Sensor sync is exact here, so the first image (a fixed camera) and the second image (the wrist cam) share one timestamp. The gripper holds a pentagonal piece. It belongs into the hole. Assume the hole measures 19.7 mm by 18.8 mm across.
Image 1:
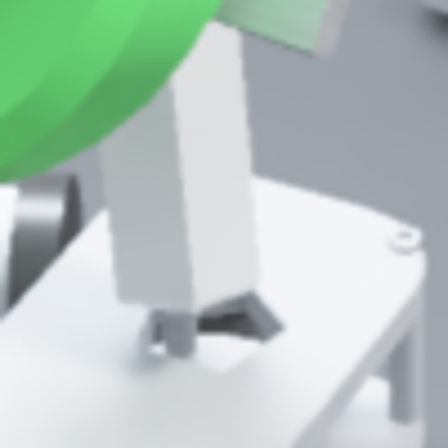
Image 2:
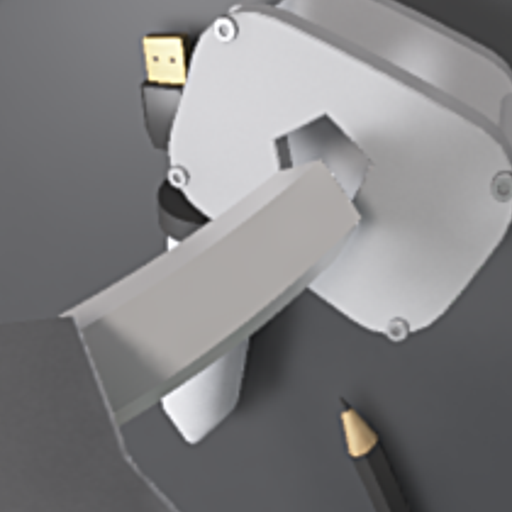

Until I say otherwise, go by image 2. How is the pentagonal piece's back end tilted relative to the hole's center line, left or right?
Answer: left

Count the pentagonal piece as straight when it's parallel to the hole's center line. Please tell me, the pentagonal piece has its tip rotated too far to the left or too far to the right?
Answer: Too far to the right.

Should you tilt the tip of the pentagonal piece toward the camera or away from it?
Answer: away

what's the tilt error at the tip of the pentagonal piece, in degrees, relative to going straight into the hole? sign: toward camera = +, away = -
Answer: +12.7°
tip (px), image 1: x=187, y=291
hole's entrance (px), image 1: x=209, y=321
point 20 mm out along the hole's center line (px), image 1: x=205, y=199
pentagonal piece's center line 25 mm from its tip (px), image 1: x=168, y=109
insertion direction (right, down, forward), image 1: [-0.04, 0.82, 0.57]
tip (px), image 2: x=320, y=204
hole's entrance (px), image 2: x=319, y=168
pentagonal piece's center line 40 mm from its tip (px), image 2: x=136, y=344
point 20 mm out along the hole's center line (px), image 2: x=275, y=230
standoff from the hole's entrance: 7.2 mm
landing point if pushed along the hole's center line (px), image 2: x=333, y=183
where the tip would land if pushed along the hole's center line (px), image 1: x=188, y=335

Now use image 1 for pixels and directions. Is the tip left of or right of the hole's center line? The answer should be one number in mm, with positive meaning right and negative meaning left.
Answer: -2.8

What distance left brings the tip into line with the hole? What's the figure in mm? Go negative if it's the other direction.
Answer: -2.8
